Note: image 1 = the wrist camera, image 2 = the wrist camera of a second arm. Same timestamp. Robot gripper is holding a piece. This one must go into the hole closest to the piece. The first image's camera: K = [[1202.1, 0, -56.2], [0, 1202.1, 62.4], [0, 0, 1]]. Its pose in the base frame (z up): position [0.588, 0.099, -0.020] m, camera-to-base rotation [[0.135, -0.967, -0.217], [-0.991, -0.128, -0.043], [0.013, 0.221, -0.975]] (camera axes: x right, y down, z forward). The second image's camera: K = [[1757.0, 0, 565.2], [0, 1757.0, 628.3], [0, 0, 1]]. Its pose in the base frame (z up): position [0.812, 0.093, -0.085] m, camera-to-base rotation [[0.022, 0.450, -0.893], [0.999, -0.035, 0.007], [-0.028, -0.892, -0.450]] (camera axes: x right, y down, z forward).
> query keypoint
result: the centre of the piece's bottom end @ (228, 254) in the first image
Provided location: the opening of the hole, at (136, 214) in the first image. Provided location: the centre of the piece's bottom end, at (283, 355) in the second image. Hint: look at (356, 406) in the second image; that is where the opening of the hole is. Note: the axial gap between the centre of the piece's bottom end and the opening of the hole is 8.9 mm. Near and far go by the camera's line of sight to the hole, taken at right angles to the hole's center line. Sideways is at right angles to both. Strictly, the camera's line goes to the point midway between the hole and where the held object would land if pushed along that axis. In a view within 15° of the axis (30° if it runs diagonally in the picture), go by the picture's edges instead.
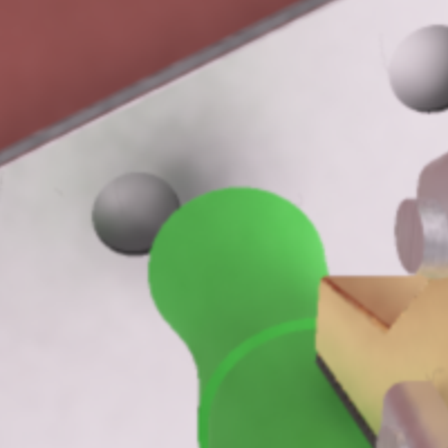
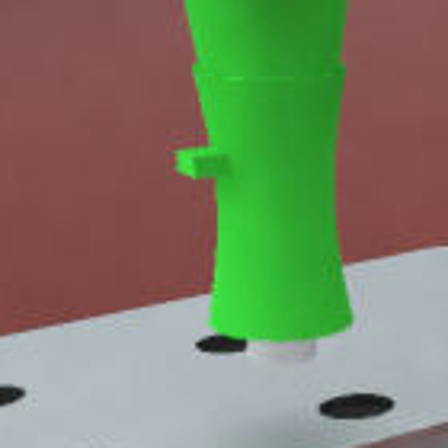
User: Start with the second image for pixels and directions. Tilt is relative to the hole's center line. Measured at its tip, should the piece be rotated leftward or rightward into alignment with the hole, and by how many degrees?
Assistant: Rightward, 3°

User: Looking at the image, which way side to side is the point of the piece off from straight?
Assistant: Left

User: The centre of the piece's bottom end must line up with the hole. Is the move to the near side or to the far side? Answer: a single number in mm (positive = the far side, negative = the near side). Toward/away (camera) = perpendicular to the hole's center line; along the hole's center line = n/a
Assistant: -2

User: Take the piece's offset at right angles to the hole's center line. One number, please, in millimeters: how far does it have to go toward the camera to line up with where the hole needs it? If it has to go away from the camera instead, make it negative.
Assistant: +2 mm

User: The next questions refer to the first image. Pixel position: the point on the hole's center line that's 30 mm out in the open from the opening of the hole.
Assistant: (178, 301)

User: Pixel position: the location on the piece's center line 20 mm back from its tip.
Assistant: (259, 316)

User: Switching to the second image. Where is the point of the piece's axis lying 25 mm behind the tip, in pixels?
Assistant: (276, 203)

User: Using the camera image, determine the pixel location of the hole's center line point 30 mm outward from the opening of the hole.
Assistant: (340, 227)

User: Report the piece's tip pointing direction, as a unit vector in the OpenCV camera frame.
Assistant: [-0.03, 0.90, 0.44]

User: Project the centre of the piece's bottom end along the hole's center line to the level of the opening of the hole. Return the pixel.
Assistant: (288, 406)

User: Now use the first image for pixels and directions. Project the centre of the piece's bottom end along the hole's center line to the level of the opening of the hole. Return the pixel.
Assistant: (213, 231)
